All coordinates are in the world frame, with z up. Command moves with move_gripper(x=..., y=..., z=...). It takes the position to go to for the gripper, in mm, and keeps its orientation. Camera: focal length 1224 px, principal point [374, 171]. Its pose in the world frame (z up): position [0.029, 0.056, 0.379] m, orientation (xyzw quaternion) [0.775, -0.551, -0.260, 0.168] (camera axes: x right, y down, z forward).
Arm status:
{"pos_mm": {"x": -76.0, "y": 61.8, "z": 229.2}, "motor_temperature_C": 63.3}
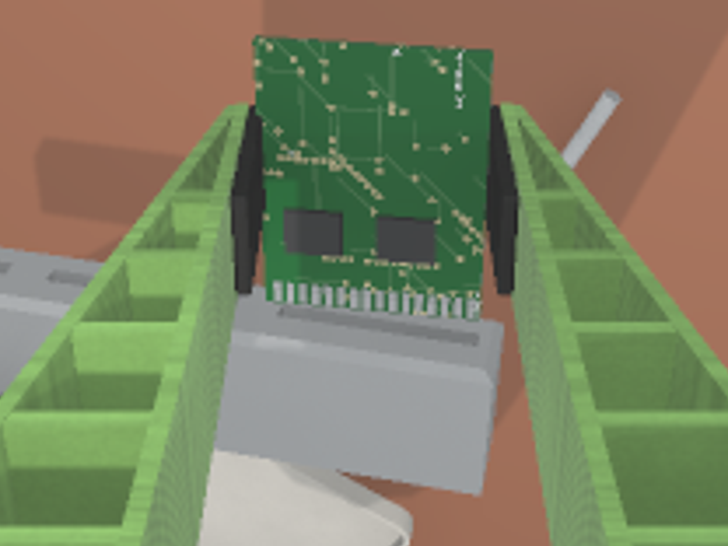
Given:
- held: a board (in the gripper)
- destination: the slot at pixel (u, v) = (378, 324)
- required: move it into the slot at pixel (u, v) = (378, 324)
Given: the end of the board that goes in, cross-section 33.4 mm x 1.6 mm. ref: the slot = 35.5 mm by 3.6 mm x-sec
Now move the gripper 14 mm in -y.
move_gripper(x=-76.0, y=47.8, z=229.2)
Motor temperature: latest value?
63.3 C
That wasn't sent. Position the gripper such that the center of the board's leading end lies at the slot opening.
move_gripper(x=-94.1, y=59.7, z=212.6)
